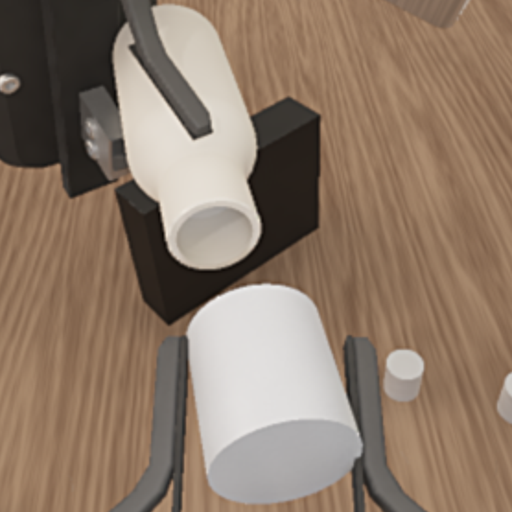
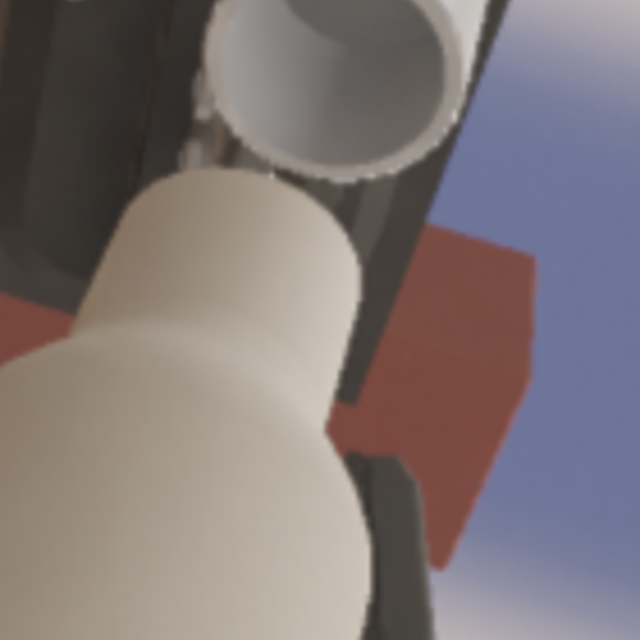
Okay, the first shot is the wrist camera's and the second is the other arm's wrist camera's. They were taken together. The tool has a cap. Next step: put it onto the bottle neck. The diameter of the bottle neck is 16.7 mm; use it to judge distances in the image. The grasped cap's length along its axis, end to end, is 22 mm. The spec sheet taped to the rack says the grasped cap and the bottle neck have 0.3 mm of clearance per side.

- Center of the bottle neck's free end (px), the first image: x=214, y=236
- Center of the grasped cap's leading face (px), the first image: x=253, y=330
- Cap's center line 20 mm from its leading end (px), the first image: x=281, y=447
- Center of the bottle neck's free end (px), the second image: x=236, y=268
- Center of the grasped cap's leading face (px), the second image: x=331, y=70
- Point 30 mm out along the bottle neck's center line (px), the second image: x=318, y=42
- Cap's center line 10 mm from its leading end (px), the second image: x=353, y=8
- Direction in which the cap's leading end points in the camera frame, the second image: [-0.29, 0.60, -0.74]
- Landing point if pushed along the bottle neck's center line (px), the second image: x=268, y=256
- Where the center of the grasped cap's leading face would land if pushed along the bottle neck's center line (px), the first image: x=224, y=227

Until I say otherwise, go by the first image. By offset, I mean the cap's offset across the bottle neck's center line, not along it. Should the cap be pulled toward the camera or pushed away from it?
pushed

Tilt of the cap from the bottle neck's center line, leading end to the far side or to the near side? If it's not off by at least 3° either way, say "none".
none
